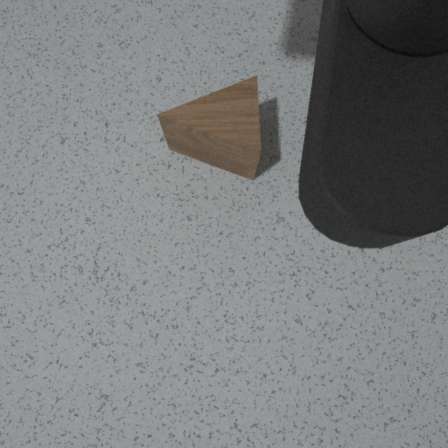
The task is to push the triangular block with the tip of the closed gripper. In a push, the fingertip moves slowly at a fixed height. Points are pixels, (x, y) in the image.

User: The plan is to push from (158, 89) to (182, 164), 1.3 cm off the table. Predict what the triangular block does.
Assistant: It slides, and turns counterclockwise by about 55° (seen from above).

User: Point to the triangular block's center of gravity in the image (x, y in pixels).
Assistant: (224, 132)
